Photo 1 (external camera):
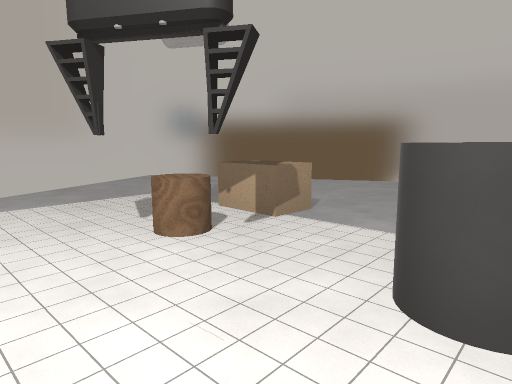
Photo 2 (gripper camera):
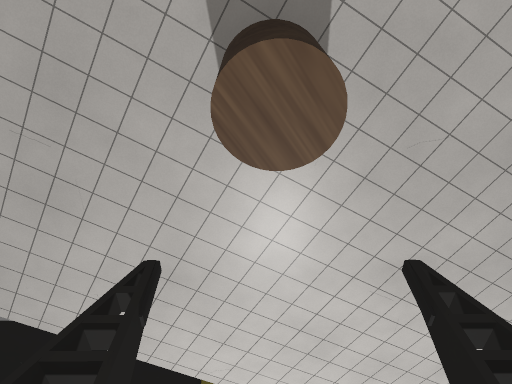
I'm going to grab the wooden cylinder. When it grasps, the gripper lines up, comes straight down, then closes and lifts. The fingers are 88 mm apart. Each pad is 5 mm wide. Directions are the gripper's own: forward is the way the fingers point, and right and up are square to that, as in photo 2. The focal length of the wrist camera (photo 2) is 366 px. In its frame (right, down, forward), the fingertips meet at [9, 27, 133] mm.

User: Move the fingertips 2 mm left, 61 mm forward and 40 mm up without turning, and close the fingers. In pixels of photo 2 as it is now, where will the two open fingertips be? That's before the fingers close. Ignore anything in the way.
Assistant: [173, 103] and [371, 103]

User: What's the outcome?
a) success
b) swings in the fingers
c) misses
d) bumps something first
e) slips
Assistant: a
